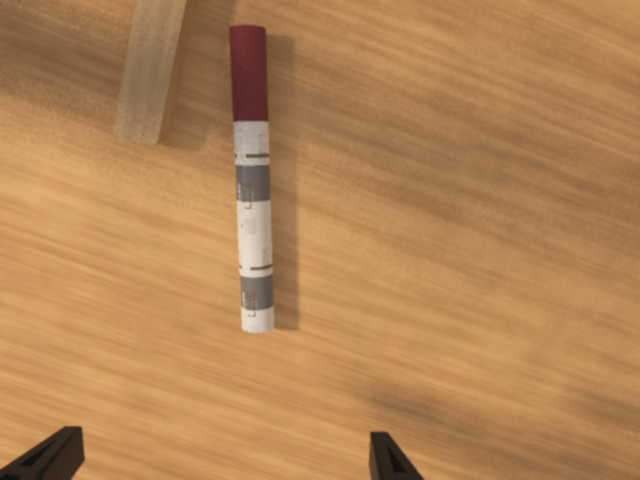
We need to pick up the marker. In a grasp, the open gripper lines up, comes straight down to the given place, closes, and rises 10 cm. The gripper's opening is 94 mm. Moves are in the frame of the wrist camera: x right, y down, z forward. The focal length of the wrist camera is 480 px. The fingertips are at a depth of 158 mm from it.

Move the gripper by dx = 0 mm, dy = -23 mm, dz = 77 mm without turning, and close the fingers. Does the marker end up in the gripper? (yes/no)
no

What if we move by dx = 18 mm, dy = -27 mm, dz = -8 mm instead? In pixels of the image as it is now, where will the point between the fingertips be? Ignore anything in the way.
(281, 369)

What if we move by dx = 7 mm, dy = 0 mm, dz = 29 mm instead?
(259, 413)

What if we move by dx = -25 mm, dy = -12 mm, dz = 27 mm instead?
(175, 383)

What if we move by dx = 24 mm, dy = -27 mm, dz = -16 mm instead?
(297, 377)

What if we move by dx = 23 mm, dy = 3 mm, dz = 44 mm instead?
(302, 408)

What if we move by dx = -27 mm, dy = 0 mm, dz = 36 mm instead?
(176, 407)
